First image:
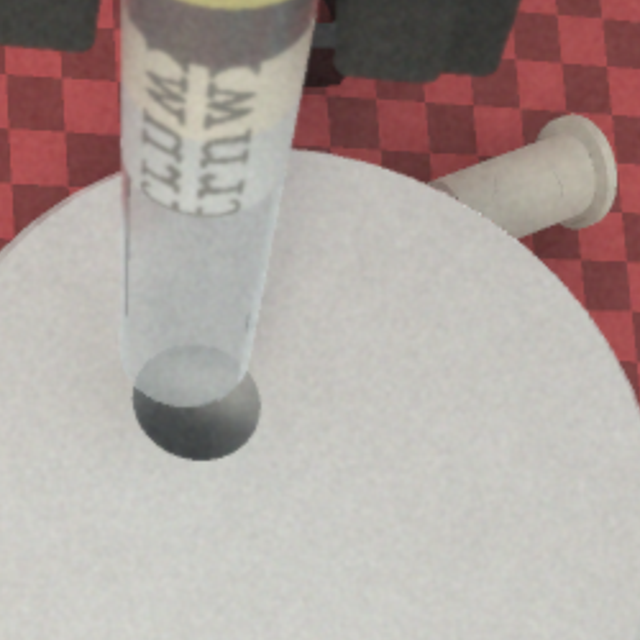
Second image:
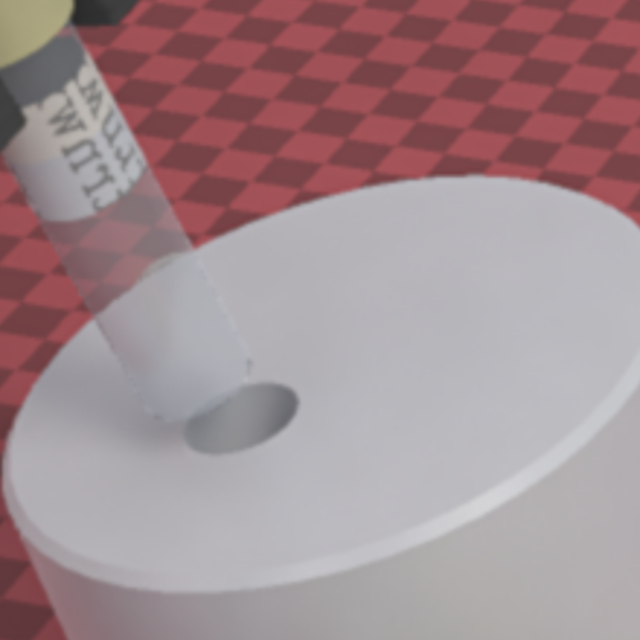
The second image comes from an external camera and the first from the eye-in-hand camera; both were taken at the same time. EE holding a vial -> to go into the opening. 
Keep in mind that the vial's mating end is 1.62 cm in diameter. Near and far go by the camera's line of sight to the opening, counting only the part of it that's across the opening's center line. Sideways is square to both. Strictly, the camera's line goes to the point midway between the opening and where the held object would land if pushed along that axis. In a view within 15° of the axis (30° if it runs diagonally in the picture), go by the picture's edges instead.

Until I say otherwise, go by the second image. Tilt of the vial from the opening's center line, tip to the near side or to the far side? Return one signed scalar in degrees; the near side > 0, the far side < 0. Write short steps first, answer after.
If it were straight, the vial would be seen about 59° from end-on
It's seen about 56° from end-on
Its tail end leans 59 - 56 = 3° to the near side, so its tip points to the far side
Answer: -3

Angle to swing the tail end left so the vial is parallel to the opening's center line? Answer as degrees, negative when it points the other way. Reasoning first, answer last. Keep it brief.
Tip at [199, 385]
50 mm back along its center line: [48, 111]
If it were straight, that would be at [76, 89]
The difference has a component of 34.1 px left
At about 7.69 px/mm, that's 34.1 / 7.69 = 4.4 mm
Its tail end leans asin(4.4 / 50) = 5° that way, so its tip points right
Answer: -5

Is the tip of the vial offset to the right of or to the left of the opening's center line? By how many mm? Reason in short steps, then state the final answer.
Tip at [199, 385], opening at [241, 418]
Gap along the axis ≈ 8.0 mm
Pushed straight in, it lands at [218, 429]
Its miss has a component of 25.9 px left
Scale that way ≈ 7.19 px/mm
Offset = 25.9 / 7.19 = 3.6 mm
Answer: left, 3.6 mm
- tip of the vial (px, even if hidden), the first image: [184, 353]
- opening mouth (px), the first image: [196, 401]
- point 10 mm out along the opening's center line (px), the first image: [210, 362]
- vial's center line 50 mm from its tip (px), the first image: [214, 49]
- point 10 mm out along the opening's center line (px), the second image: [218, 362]
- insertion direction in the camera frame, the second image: [0.19, 0.81, 0.56]
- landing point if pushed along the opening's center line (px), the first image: [175, 384]

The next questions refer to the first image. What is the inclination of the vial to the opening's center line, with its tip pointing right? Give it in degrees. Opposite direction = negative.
6

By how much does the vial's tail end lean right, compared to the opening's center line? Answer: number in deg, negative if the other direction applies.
-6
